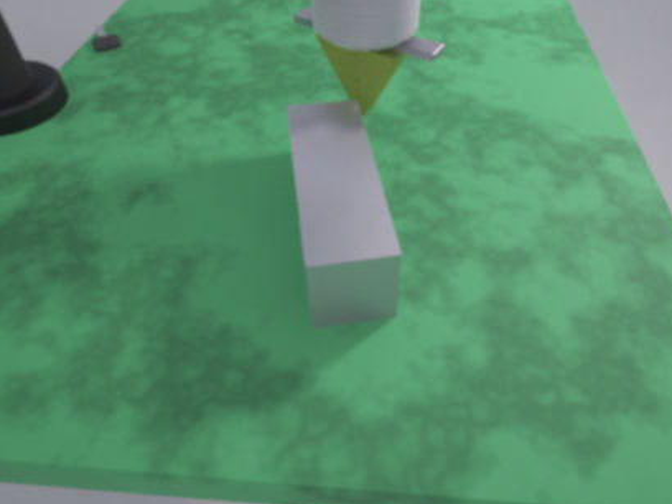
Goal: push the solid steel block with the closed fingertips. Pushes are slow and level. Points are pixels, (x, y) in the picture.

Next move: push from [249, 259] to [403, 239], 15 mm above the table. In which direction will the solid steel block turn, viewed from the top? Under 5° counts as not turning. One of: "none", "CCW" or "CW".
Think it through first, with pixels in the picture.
In the picture, it goes mostly right.
The center of mass is at [337, 202]. Projected to the push's height, it's at [337, 216].
The push's line passes below the center of mass.
Pushing right, below the center of mass, turns it counterclockwise.
Answer: CCW
